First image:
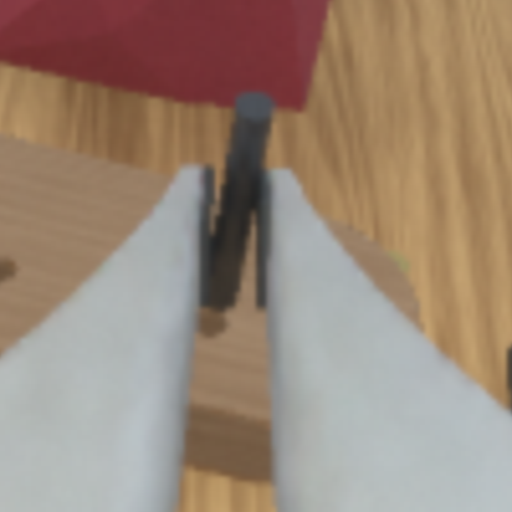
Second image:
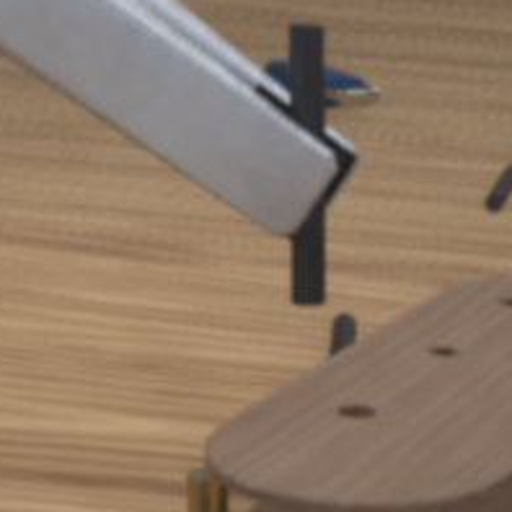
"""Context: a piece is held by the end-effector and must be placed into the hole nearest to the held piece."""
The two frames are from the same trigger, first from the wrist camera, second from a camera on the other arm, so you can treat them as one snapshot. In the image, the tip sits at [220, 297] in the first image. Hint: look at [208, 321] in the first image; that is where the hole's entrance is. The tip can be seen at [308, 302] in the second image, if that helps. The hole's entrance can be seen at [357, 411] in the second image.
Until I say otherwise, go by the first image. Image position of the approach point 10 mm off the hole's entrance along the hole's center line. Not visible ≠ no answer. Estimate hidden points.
[218, 277]
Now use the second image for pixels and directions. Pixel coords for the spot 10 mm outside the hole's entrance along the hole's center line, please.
[358, 340]
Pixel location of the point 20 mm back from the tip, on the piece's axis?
[307, 148]
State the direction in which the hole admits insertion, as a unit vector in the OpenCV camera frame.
[-0.07, 0.92, 0.38]
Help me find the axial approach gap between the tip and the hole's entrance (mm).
14 mm
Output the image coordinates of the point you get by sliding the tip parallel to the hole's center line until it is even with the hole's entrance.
[307, 405]
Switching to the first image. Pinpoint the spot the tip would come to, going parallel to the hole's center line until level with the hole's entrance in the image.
[205, 361]
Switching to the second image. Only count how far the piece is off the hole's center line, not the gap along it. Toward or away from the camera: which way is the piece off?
Away from the camera
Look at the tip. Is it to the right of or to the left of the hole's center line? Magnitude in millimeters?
left, 7 mm
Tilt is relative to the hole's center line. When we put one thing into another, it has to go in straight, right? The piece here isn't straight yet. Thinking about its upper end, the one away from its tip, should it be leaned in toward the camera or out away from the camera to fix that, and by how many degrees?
In toward the camera, 2.1 degrees.
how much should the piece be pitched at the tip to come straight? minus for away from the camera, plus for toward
-2.1°
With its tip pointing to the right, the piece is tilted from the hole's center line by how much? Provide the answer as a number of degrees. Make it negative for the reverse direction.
0.8
